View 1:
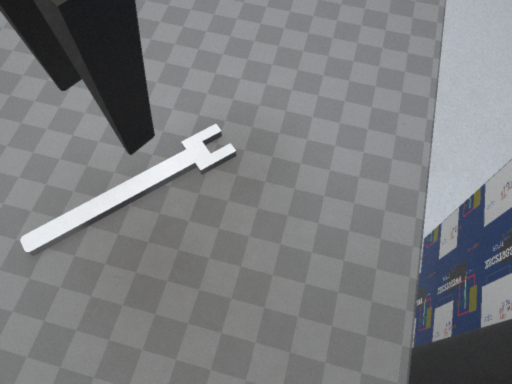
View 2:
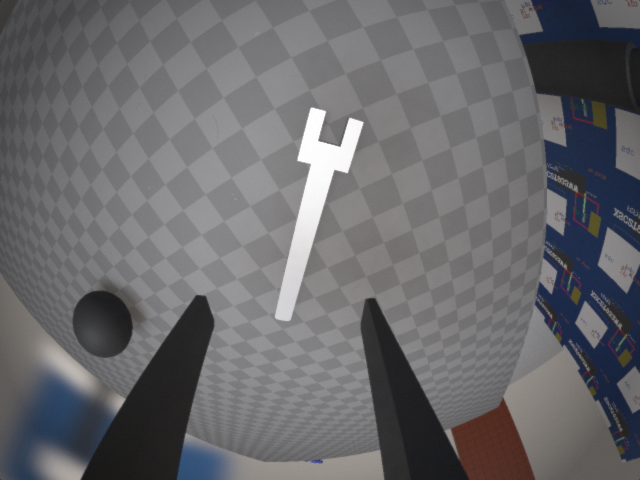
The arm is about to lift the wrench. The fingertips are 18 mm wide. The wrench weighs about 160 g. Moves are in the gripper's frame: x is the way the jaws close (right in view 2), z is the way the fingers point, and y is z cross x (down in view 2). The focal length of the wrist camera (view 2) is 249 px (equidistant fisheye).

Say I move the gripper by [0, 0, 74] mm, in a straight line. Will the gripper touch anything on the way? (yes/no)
no

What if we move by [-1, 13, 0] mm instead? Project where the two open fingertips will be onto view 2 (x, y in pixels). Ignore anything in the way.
[216, 328] and [356, 331]

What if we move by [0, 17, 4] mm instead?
[222, 327] and [356, 329]

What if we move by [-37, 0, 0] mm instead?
[140, 300] and [268, 311]

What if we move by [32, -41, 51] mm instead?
[292, 173] and [413, 178]

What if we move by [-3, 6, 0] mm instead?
[208, 318] and [353, 322]
